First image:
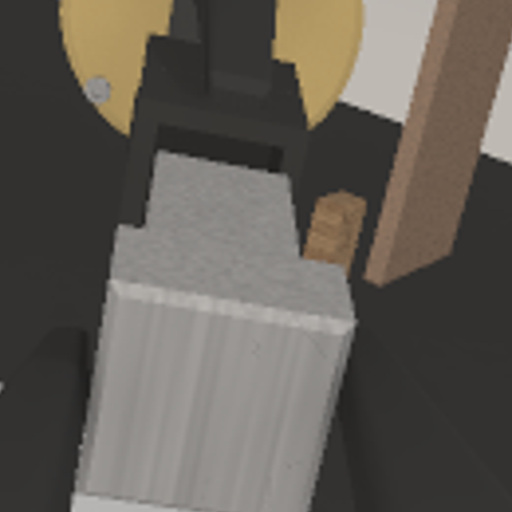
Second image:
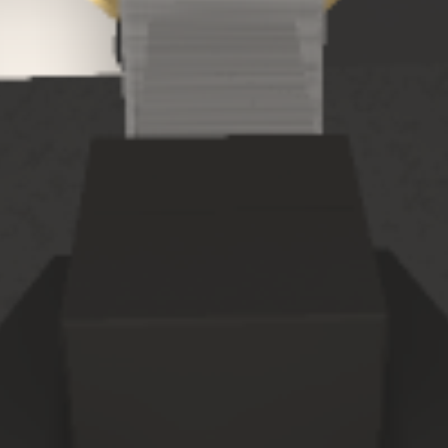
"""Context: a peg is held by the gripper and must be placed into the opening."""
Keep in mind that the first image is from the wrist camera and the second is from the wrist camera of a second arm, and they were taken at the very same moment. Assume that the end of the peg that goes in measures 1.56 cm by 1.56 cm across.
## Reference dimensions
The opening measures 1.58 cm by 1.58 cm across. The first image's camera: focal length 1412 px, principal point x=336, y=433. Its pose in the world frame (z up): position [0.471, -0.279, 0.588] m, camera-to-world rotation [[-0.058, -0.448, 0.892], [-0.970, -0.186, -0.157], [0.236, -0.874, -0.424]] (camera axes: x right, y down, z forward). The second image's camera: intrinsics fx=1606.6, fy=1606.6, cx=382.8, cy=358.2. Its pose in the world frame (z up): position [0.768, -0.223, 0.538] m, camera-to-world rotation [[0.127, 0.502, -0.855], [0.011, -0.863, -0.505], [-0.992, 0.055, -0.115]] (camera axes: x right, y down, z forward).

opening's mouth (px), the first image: x=210, y=195
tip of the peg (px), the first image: x=211, y=225
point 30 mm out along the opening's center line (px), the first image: x=212, y=289
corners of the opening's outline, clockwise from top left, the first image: x=158, y=123, x=284, y=147, x=259, y=264, x=137, y=242
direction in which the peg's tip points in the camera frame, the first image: [-0.08, -0.48, 0.87]
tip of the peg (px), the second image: x=228, y=212
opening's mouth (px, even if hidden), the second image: x=223, y=251
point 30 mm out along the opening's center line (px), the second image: x=220, y=130
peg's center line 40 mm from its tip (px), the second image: x=223, y=70
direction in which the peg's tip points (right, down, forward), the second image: [0.10, 0.48, -0.87]
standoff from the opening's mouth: 9.0 mm
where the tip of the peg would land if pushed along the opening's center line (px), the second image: x=229, y=253
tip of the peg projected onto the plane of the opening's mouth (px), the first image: x=210, y=200
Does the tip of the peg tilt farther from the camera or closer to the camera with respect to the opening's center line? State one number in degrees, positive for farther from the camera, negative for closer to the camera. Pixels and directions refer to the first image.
0
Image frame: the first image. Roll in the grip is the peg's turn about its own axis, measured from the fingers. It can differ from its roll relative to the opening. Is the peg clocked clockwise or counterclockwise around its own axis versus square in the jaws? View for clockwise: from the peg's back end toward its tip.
clockwise
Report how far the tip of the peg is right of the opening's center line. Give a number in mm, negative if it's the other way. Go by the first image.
0.0
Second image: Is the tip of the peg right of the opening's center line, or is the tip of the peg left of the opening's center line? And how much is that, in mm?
right, 0.5 mm
